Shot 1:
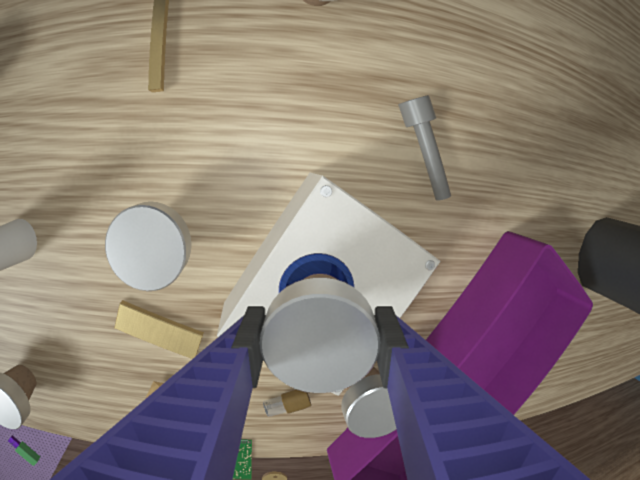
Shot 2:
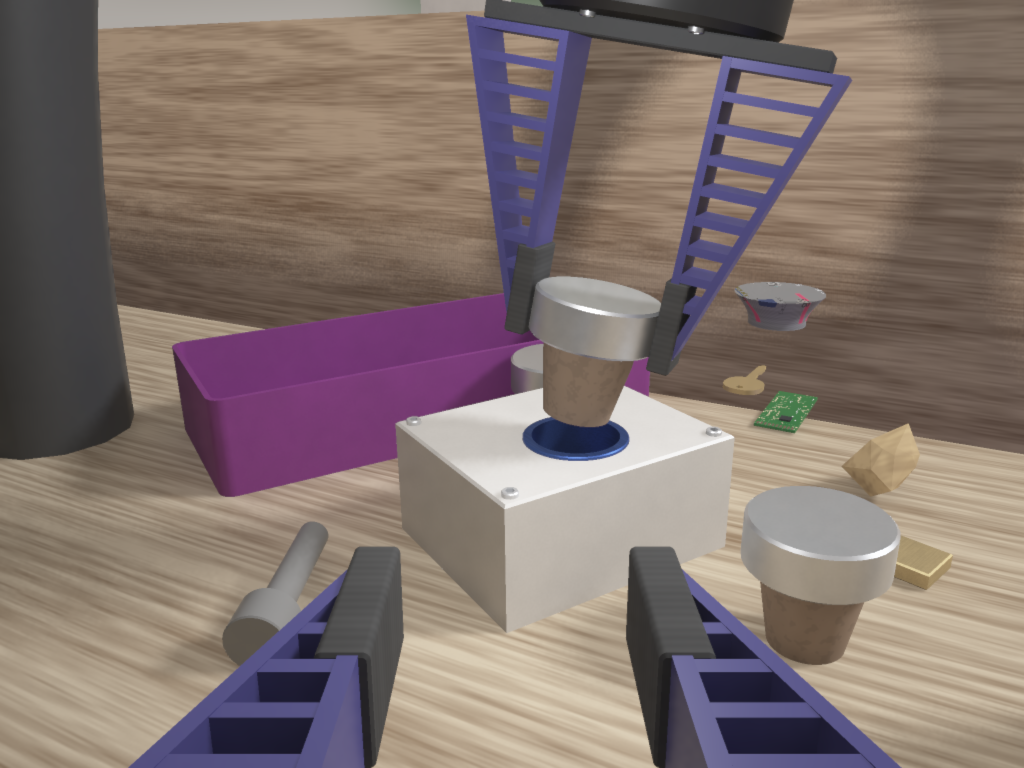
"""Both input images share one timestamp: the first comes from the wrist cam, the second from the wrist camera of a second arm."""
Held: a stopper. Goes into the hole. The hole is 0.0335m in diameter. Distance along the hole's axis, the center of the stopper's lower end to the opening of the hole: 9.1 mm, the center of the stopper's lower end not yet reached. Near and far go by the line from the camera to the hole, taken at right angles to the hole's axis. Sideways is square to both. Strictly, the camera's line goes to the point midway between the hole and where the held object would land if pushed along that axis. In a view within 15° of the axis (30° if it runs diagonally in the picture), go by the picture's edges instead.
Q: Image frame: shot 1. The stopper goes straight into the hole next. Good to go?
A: Not yet. Swing the stopper's back end 10.1° right, pivoting on its leading end. Then push it straight in.
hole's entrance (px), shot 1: [317, 291]
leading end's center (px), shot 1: [320, 297]
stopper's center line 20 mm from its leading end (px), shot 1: [320, 316]
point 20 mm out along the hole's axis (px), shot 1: [323, 306]
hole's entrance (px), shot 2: [575, 434]
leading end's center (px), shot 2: [576, 412]
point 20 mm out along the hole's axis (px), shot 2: [576, 385]
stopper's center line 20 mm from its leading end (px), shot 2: [586, 362]
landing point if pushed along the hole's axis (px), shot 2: [575, 434]
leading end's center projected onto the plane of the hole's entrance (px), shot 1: [317, 290]
